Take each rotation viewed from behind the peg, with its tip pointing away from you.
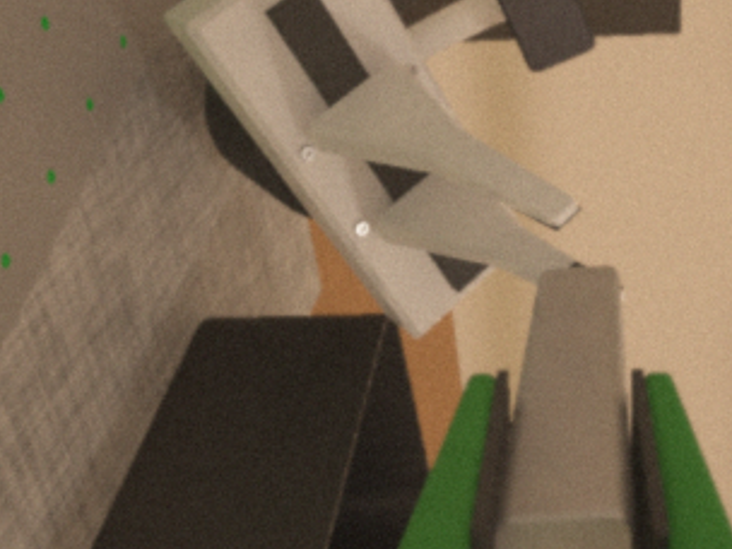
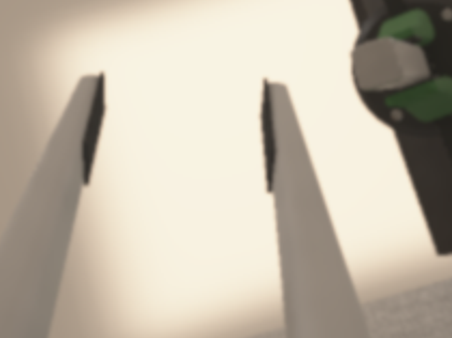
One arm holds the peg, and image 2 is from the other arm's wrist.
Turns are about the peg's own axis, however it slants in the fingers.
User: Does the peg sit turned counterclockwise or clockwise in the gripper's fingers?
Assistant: counterclockwise

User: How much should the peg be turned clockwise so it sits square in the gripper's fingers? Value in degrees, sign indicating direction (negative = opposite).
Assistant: 4.4
